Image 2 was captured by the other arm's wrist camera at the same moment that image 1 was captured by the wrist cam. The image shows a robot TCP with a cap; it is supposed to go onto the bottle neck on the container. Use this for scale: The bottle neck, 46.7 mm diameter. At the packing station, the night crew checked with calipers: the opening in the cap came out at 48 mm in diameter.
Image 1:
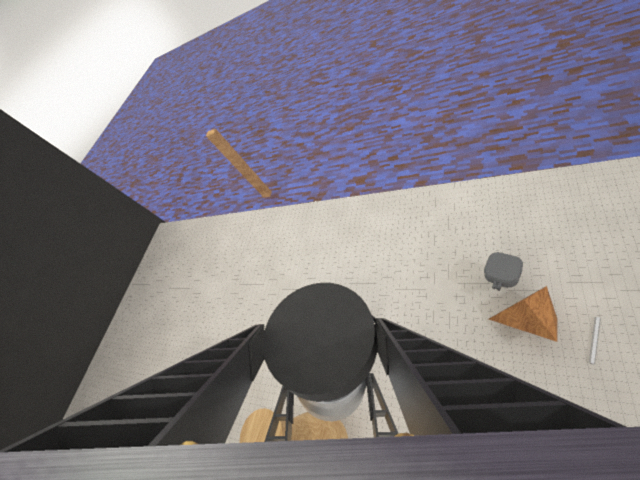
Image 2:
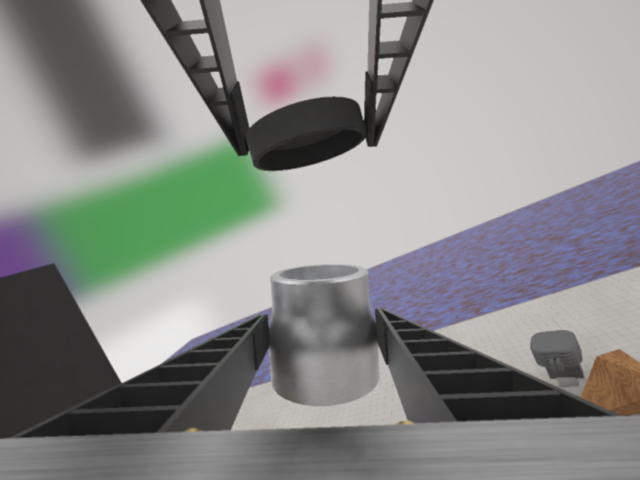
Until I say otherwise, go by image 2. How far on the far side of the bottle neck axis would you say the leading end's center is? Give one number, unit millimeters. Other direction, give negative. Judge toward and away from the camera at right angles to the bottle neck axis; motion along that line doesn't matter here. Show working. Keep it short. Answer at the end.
Image 2: leading end at x=310, y=152, bottle neck at x=318, y=271
Image 1: leading end at x=323, y=342, bottle neck at x=327, y=362
Let g be the gap along the axis, d the offset away from image 2's camera, and s the offset to the right in image 2
s ≈ -0.4 mm
In image 2 it looks 53.5 mm out along the axis: 0.98 g + 0.17 d = 53.5
In image 1 it looks 9.3 mm out along the axis: 0.26 g + 0.96 d - 0.06 s = 9.3
Solving: g = 55.5 mm, d = -5.4 mm
Answer: -5.4
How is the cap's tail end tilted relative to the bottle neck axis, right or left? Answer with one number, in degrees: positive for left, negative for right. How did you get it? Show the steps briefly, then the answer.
Leading end at x=310, y=152
10 mm back along its center line: x=304, y=130
If it were straight, that would be at x=309, y=129
The difference has a component of 4.4 px left
At about 2.23 px/mm, that's 4.4 / 2.23 = 2.0 mm
Its tail end leans asin(2.0 / 10) = 12° that way, so its leading end points right
Answer: 12
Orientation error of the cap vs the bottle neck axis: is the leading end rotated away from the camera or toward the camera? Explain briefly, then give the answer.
If it were straight, the cap would be seen about 101° from end-on
It's seen about 105° from end-on
Its tail end leans 105 - 101 = 4° away from the camera, so its leading end points toward the camera
Answer: toward
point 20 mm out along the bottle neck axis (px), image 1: x=326, y=353
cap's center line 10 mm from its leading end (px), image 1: x=317, y=334
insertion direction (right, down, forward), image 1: [0.06, 0.59, 0.81]
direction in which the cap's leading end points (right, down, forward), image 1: [0.26, 0.61, 0.75]
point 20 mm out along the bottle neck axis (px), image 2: x=316, y=230
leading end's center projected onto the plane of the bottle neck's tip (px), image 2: x=318, y=273
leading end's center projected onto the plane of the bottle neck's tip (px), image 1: x=328, y=372
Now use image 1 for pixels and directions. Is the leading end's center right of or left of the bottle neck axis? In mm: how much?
0.1 mm right
